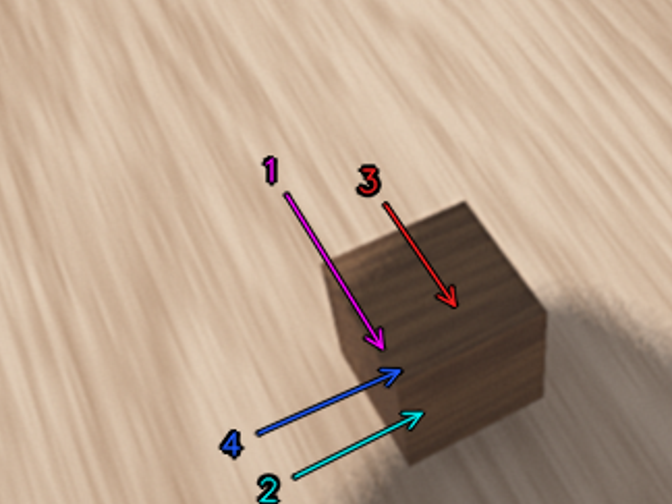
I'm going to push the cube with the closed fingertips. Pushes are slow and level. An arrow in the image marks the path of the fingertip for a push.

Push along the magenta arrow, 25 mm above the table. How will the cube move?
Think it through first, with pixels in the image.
The push goes from [286, 194] to [381, 347].
In the image, it goes mostly down.
The center of mass is at [437, 333]. Projected to the push's height, it's at [436, 325].
The push's line passes left of the center of mass.
Pushing down, left of the center of mass, turns it counterclockwise.
Answer: It slides, and turns counterclockwise by about 40° (seen from above).
